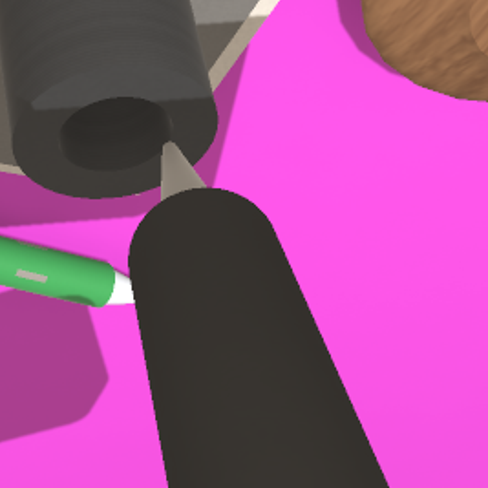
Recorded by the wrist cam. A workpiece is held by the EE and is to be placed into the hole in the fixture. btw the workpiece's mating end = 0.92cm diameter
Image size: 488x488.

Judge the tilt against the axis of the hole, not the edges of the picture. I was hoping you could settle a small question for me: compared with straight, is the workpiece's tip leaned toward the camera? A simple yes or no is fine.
No

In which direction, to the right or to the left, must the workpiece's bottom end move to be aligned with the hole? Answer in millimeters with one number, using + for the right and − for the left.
-6.4

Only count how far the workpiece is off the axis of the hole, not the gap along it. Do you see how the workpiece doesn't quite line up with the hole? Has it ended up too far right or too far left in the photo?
It's ended up too far right.
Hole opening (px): (115, 135)
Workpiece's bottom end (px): (169, 148)
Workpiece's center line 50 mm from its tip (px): (217, 303)
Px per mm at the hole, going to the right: 7.9
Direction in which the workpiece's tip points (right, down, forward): [-0.01, -0.28, 0.96]
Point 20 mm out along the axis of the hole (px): (139, 263)
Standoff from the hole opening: 3.4 mm
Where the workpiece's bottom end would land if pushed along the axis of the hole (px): (165, 128)
